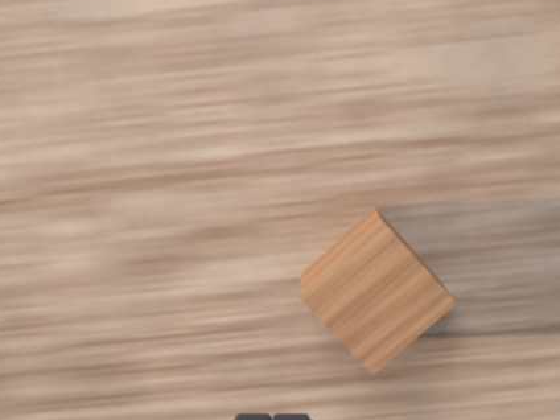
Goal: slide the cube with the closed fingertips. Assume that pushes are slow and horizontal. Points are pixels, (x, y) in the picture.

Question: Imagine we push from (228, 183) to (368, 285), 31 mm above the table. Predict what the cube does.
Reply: It slides along with almost no turn.
